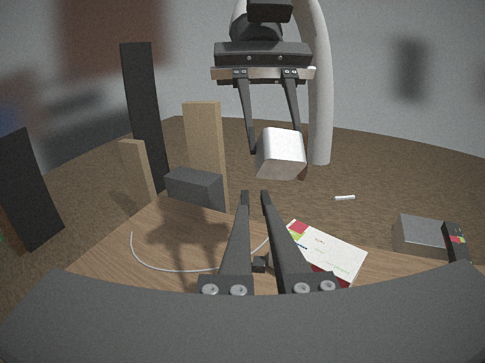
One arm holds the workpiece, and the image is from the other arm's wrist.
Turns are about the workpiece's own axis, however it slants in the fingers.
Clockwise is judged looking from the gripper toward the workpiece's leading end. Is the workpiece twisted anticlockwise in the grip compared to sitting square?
Yes
